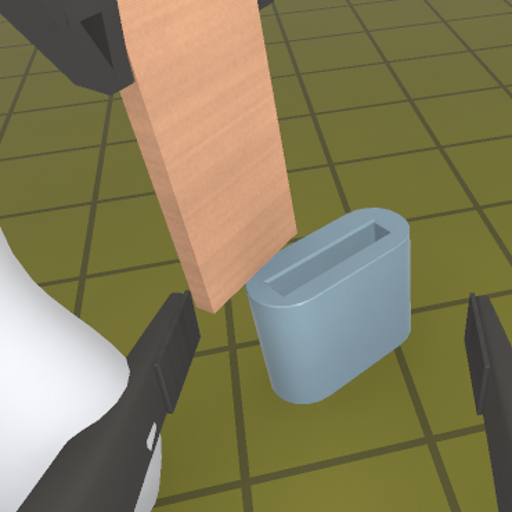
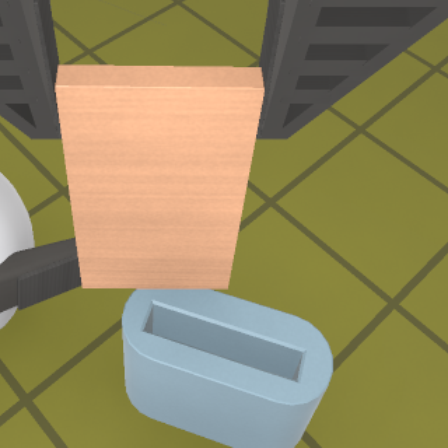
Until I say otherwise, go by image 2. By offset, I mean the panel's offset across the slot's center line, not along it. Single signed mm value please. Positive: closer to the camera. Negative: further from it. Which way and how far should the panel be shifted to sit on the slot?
12.2
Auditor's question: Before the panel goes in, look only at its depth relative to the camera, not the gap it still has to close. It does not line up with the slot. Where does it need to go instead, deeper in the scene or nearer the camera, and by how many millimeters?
Nearer the camera, 12.2 mm
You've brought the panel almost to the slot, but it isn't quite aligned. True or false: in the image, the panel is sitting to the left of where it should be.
True
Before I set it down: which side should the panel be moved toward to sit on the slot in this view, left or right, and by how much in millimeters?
Right, 17.4 millimeters
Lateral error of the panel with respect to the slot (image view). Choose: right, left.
Left
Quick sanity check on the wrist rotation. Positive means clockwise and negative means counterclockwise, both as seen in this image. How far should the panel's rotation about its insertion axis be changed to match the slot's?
18.8°
